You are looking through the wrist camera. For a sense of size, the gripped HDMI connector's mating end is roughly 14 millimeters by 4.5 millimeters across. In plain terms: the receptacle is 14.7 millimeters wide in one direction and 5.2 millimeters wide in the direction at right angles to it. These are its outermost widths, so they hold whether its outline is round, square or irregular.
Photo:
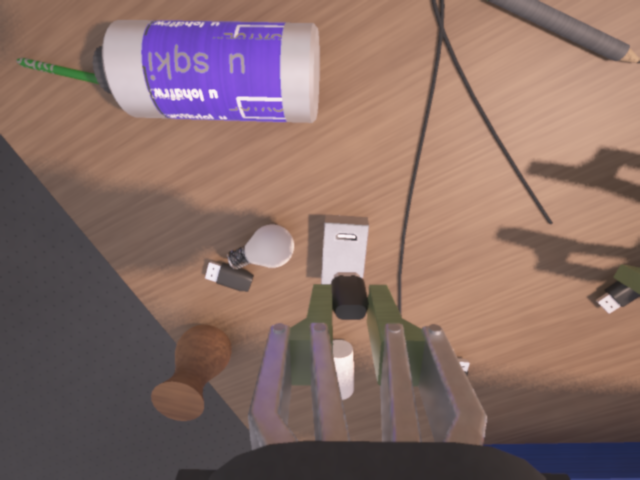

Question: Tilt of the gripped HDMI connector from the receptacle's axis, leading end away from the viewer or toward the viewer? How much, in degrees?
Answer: 0°

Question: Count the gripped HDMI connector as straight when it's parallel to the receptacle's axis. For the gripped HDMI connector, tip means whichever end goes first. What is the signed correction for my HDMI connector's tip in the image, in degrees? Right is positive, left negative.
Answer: 3°

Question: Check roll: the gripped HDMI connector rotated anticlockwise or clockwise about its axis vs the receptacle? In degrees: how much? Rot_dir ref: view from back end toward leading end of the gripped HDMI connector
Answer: 3° anticlockwise

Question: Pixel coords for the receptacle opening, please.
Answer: (346, 236)

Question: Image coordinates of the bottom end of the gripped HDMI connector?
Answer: (346, 275)

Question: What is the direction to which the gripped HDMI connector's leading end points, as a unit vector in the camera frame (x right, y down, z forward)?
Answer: [0.01, -0.40, 0.92]

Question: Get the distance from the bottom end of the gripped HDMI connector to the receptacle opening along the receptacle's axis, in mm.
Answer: 50.7

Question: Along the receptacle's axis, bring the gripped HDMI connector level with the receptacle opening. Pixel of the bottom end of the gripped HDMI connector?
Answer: (346, 237)

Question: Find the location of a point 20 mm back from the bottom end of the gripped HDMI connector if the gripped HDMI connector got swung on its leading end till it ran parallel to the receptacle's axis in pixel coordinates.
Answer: (346, 295)

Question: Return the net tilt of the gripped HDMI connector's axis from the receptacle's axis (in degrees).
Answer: 3
